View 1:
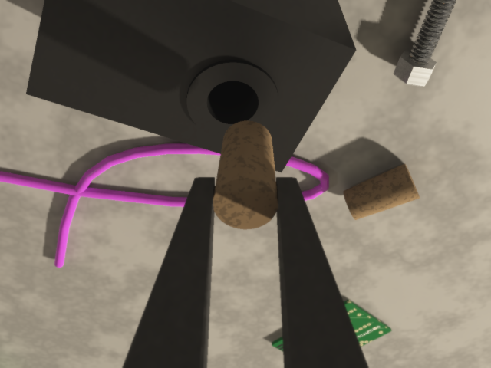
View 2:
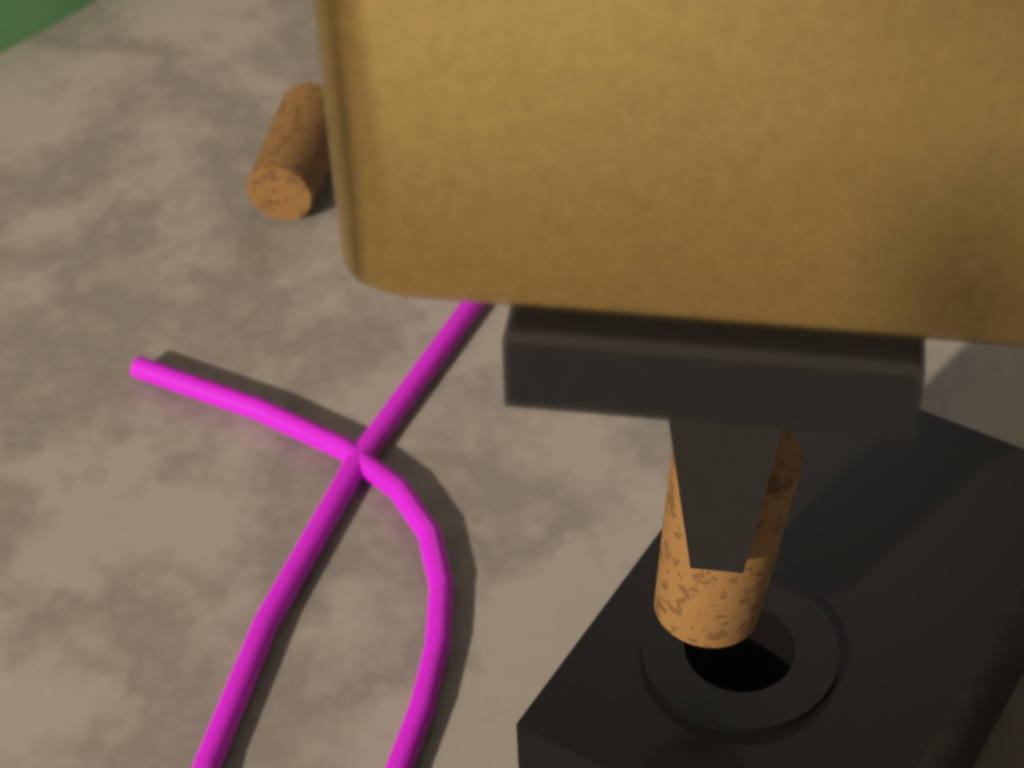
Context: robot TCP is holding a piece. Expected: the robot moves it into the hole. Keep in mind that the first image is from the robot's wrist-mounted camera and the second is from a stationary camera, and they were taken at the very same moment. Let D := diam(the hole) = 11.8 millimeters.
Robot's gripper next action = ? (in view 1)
Swing the piece's back end 3 deg right and 5 deg farther from the camera, pivoting on its tip. Move the piece 2.9 mm left and 3.7 mm closer to the camera. Then guide it straight in.
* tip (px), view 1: (247, 141)
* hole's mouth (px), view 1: (232, 103)
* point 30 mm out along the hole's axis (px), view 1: (235, 192)
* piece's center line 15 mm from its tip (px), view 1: (246, 182)
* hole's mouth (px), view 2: (739, 647)
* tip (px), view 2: (706, 607)
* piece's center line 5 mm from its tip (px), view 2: (713, 574)
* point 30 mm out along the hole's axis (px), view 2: (755, 451)
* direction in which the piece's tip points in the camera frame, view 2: [-0.07, 0.74, 0.67]
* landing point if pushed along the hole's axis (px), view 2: (702, 666)
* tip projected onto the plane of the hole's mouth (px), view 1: (246, 116)
